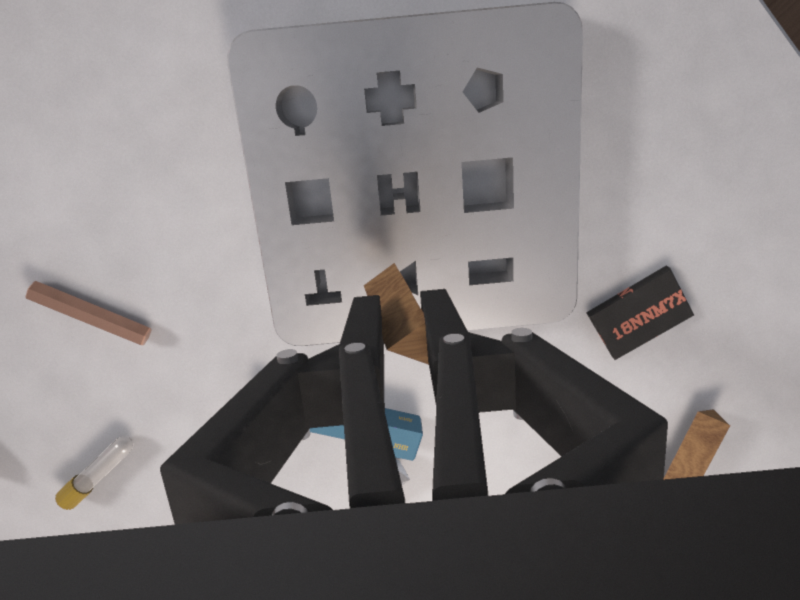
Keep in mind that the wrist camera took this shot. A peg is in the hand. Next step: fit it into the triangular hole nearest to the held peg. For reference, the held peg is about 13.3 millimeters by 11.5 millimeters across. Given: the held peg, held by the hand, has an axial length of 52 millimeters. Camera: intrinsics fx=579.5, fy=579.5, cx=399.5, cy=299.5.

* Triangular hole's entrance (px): x=406, y=279
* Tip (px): x=385, y=282
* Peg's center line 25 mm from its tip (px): x=397, y=308
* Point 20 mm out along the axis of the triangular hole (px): x=408, y=297
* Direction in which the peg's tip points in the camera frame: [-0.18, -0.35, 0.92]
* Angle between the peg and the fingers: 8°
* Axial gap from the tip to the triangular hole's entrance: 12.5 mm

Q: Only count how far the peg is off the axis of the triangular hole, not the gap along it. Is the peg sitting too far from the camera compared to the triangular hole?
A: No

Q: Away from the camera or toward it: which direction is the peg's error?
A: Toward the camera.

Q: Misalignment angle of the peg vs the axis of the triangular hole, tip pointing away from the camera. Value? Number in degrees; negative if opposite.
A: -1

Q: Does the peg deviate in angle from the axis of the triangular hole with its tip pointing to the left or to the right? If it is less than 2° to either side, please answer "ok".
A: Left

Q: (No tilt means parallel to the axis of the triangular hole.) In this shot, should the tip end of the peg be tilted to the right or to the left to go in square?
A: It should be tilted to the right.
